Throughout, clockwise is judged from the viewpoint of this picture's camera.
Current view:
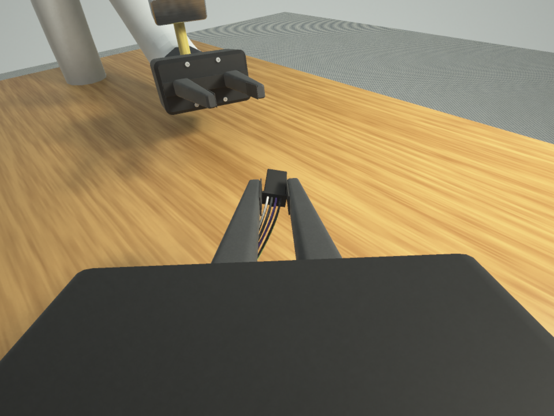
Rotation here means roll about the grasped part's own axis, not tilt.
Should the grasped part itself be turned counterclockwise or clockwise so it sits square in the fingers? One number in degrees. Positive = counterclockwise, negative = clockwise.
10
